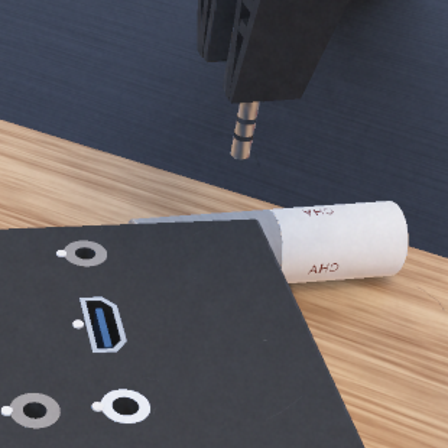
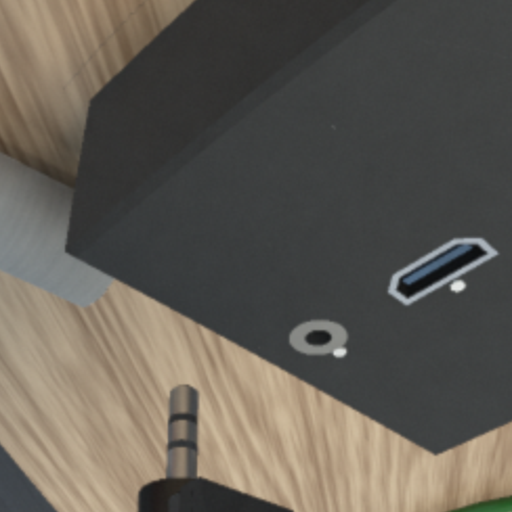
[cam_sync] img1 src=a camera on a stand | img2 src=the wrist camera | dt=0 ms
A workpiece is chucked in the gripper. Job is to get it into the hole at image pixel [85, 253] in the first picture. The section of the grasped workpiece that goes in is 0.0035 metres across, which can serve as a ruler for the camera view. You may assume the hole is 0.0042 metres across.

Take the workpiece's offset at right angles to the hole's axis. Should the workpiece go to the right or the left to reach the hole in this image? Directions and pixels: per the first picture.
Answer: The left
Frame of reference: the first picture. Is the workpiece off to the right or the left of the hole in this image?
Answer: The right
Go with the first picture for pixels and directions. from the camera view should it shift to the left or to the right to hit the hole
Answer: to the left
